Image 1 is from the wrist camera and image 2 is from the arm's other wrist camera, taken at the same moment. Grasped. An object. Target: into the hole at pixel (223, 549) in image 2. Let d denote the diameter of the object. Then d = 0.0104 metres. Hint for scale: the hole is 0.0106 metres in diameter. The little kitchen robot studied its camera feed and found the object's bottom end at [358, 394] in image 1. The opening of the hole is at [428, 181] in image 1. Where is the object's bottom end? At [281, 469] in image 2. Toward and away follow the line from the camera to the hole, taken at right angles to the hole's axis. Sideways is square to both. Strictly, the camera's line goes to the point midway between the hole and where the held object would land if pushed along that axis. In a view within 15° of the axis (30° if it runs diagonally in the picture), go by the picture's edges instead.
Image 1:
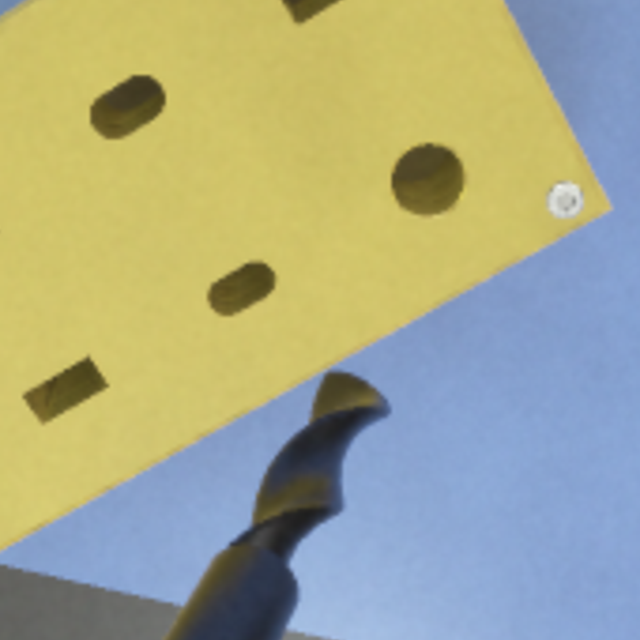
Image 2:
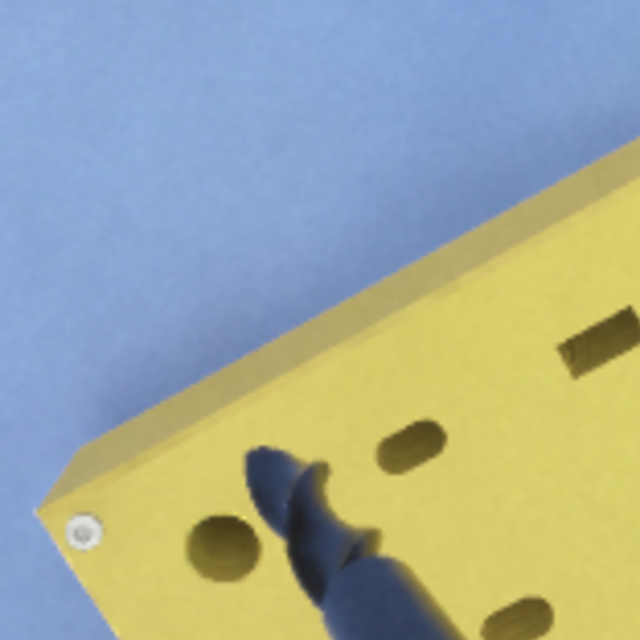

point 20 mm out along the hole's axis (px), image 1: [446, 216]
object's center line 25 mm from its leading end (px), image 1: [309, 482]
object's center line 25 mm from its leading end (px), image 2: [323, 531]
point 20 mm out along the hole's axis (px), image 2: [199, 612]
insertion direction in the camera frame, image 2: [-0.02, -0.19, 0.98]
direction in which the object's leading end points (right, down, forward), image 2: [-0.32, -0.12, 0.94]
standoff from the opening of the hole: 26 mm
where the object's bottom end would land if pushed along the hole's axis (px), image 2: [303, 401]
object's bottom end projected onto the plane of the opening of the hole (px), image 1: [344, 329]
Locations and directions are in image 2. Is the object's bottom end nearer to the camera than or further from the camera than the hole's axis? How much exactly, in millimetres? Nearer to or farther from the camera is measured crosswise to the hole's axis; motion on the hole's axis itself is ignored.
25 mm nearer
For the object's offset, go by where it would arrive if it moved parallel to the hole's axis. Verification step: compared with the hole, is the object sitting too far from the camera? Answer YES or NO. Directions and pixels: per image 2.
NO
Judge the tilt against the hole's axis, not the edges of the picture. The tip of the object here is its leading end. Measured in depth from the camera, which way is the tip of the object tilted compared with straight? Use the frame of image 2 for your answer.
Away from the camera
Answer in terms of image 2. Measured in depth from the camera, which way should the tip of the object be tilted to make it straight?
Toward the camera
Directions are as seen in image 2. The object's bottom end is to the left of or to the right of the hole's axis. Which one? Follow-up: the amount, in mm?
4 mm right
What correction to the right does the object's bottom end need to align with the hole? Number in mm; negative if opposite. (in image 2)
-4
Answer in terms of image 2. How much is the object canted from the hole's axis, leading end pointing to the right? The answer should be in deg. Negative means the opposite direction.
-15
